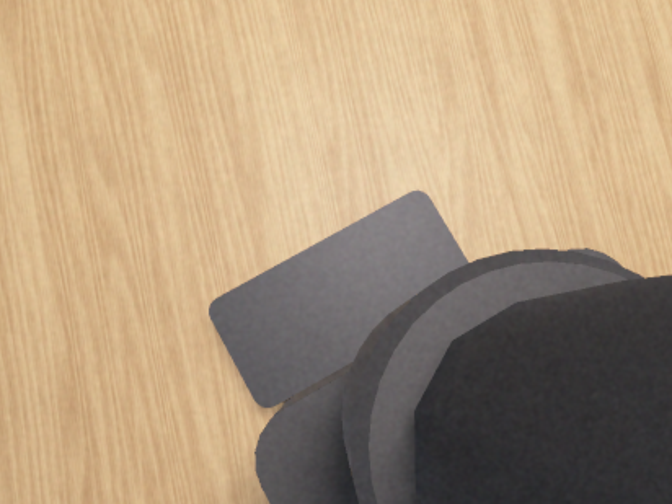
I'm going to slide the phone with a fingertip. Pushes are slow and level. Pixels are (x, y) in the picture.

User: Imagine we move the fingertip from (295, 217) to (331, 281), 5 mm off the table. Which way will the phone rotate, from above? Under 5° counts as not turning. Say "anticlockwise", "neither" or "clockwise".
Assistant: neither
